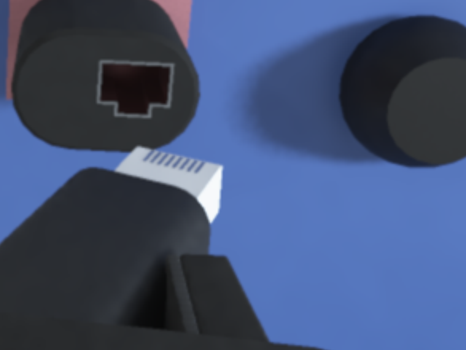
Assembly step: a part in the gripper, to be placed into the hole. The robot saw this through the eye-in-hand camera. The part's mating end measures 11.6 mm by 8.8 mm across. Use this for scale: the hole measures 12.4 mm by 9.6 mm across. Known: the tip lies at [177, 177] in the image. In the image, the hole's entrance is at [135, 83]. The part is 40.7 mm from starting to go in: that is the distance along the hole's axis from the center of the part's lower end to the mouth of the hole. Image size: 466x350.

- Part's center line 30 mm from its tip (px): [83, 294]
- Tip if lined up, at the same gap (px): [161, 181]
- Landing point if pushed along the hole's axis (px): [147, 81]
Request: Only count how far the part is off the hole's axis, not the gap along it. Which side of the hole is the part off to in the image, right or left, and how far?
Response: Right, 2.3 mm
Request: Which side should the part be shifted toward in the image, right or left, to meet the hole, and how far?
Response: Left, 2.3 mm
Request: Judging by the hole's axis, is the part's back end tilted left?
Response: Yes
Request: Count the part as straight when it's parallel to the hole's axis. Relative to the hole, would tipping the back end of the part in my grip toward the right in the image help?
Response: Yes
